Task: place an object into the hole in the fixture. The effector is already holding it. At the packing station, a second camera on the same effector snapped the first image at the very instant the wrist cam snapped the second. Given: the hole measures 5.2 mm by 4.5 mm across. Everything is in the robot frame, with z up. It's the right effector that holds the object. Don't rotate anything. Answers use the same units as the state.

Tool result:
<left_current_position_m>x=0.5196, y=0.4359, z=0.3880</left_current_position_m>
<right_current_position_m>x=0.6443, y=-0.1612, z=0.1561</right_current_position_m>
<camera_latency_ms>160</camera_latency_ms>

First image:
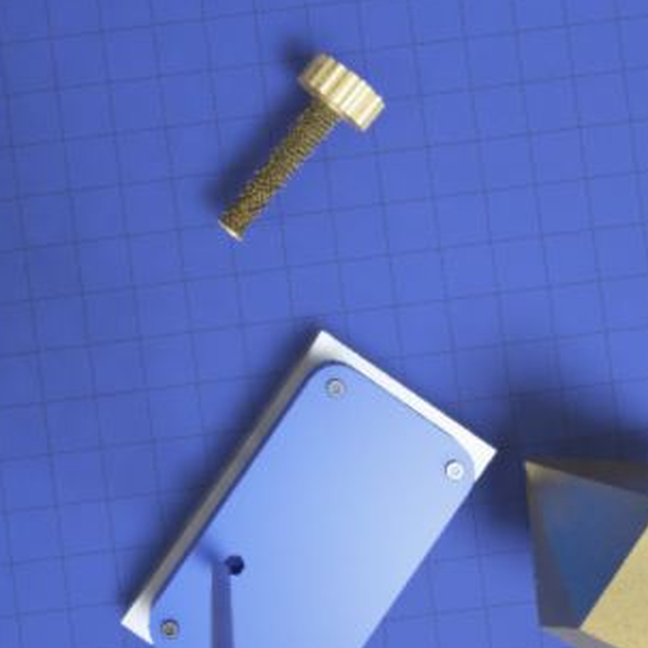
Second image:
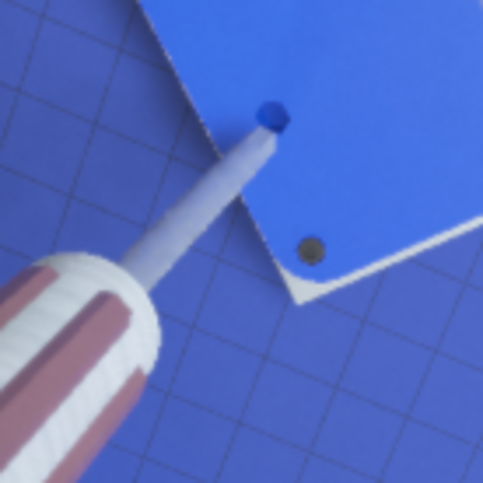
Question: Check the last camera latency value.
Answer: 160 ms

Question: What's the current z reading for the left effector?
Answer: 0.3880 m
